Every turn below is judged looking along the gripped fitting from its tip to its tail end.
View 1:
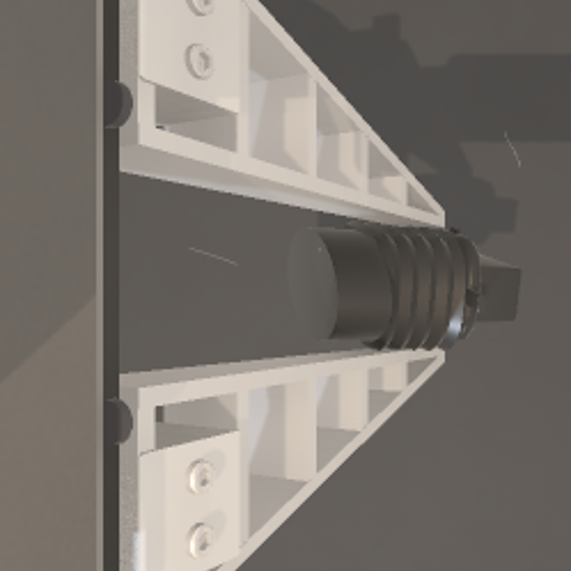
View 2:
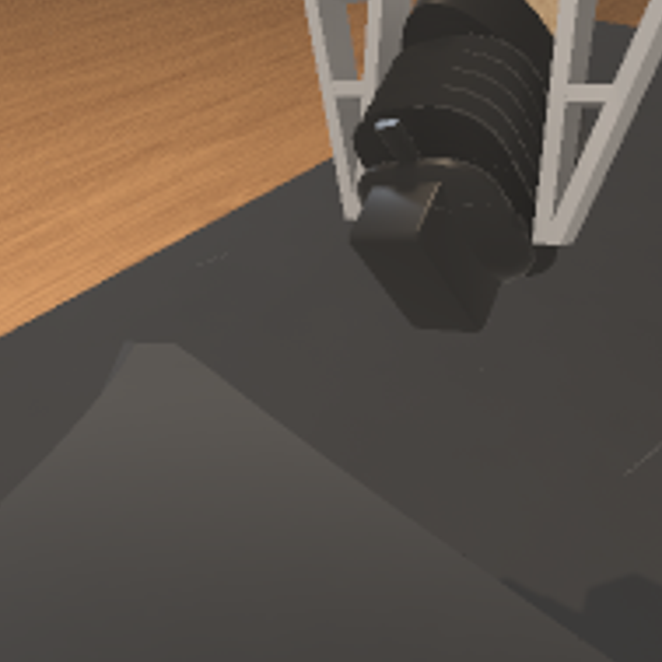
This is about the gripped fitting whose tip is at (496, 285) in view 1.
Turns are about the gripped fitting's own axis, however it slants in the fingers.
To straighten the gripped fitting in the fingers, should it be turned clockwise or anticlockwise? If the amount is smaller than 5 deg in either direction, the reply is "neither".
clockwise

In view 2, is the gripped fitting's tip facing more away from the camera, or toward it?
toward

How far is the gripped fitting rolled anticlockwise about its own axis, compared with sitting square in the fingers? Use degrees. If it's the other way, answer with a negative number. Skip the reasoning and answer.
13.0
